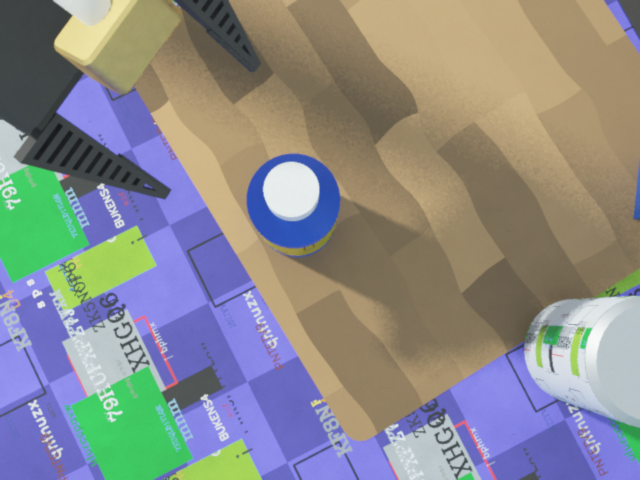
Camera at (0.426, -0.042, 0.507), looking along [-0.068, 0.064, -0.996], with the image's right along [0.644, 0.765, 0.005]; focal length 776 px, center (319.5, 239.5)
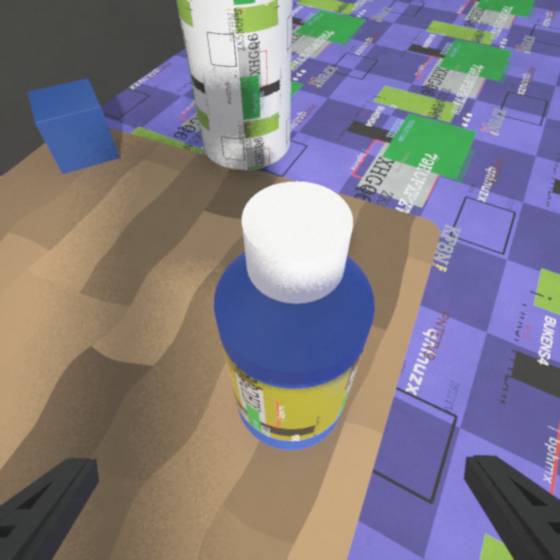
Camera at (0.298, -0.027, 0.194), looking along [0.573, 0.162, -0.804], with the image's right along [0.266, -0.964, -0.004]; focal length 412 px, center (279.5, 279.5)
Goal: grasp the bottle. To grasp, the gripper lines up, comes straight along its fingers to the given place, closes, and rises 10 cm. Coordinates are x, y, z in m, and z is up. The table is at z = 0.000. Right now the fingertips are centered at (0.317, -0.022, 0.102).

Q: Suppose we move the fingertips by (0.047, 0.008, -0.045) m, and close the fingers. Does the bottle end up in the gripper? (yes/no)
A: yes
